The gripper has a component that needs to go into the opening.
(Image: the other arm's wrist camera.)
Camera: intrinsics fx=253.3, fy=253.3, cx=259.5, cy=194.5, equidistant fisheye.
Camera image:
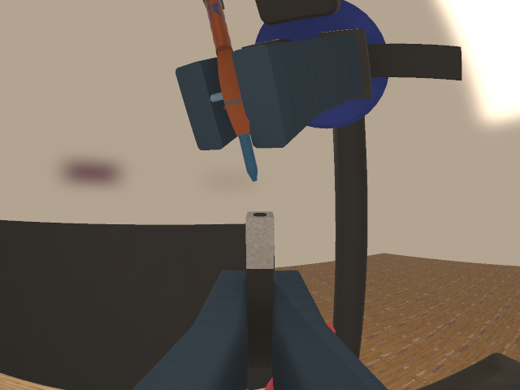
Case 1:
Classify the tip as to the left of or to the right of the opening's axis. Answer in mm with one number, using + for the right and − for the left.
-1
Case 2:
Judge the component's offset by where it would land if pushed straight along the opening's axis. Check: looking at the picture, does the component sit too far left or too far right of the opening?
Too far left
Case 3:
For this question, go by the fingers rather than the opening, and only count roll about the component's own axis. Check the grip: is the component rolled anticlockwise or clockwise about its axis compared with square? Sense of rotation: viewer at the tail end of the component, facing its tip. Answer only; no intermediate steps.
anticlockwise
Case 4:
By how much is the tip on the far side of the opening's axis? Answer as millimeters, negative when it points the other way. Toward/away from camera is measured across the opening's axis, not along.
0
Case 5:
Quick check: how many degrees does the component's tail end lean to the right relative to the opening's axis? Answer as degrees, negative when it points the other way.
-13
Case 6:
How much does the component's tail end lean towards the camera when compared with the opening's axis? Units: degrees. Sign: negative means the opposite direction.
4
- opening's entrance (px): (260, 214)
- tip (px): (254, 180)
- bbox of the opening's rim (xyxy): [253, 212, 266, 216]
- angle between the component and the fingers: 72°
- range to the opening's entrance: 5.3 cm
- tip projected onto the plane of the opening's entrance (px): (254, 214)
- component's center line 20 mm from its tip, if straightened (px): (254, 87)
